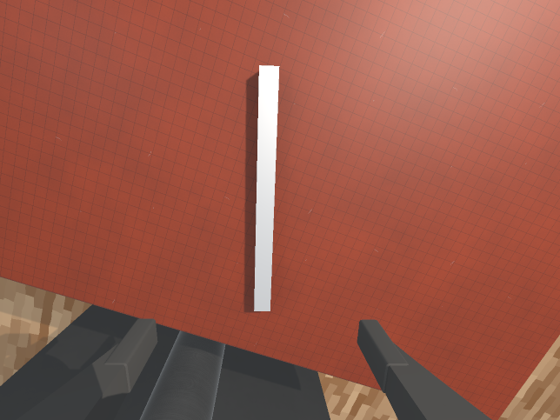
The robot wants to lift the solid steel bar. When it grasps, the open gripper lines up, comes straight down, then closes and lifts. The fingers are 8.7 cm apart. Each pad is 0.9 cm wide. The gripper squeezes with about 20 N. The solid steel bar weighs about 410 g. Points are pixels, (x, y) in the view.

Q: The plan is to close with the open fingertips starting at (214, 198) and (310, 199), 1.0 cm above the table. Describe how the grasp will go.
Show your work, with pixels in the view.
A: Way in: clear.
The fingers overlap it by 0.5 cm from their tips.
Width at the pads: 1.5 cm
Once gripped, the pads press on it head-on.
Weight: about 410 g
Center of mass: (265, 201), 0.2 cm horizontally from the middle of where it's gripped
The pads can hold that.
Answer: It's held firmly, and lifts cleanly.
